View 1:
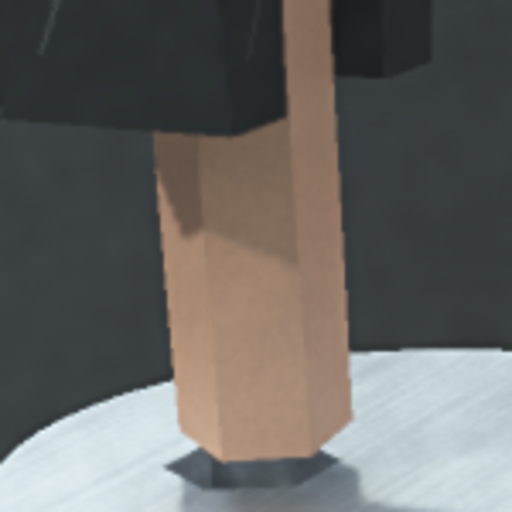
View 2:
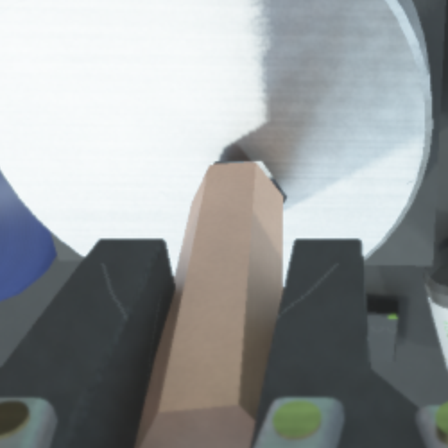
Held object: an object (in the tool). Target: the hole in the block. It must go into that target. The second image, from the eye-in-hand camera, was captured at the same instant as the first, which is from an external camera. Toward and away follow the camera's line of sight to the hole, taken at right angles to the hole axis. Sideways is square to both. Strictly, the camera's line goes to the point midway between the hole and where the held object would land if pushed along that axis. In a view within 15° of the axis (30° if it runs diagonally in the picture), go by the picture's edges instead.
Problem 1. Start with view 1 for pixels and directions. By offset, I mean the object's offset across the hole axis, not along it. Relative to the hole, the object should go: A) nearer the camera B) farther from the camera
B
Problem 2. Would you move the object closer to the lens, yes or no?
No
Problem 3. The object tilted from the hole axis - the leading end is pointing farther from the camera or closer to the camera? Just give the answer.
Farther
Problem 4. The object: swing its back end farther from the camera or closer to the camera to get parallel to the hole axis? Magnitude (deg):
Farther, 8°
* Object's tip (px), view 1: (266, 425)
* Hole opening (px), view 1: (252, 463)
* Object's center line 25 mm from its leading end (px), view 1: (247, 175)
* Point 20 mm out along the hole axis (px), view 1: (241, 257)
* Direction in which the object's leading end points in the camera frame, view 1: [0.04, 0.89, 0.46]
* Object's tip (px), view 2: (237, 199)
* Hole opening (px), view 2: (242, 196)
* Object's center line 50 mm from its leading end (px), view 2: (216, 378)
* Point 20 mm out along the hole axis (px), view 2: (220, 257)
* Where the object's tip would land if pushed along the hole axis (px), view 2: (241, 188)
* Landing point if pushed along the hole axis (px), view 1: (268, 465)
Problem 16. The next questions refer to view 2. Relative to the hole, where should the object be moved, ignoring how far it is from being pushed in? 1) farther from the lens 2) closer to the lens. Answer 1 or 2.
1
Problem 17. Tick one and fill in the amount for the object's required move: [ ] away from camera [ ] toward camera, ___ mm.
Away from camera, 1.6 mm
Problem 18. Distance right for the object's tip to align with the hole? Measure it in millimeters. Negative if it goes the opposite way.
+0.7
